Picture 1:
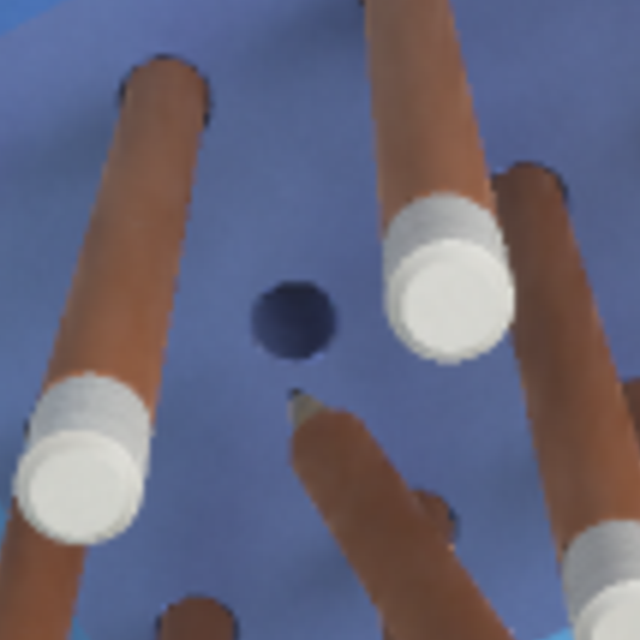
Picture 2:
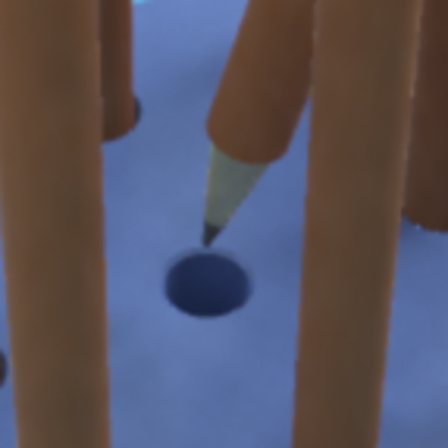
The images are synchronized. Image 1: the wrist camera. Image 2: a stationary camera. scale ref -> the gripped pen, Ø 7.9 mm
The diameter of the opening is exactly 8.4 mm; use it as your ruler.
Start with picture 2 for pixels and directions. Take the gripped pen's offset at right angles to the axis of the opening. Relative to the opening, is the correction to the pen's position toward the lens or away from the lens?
Away from the lens
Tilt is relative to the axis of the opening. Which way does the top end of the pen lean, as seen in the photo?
Right
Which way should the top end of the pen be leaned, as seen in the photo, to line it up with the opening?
Left
